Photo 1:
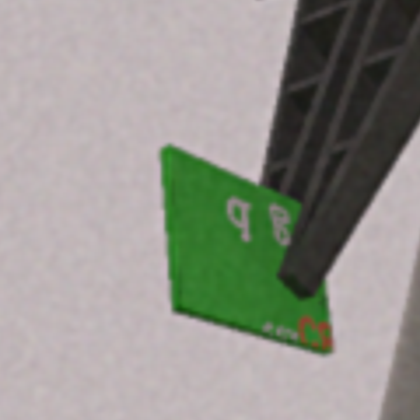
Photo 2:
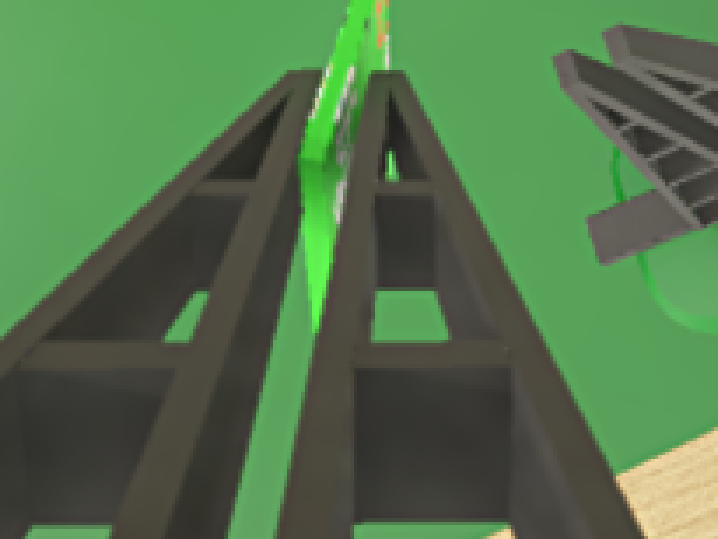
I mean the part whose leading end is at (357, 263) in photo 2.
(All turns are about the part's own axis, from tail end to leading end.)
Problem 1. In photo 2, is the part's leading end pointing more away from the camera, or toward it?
Away
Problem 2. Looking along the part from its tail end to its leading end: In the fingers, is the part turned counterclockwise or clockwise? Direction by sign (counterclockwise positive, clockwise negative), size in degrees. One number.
-9
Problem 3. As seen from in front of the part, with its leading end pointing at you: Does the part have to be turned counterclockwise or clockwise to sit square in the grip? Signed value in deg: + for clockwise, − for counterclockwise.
9
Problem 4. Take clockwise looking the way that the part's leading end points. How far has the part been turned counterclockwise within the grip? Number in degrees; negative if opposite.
-9
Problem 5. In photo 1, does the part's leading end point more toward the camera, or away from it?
Toward
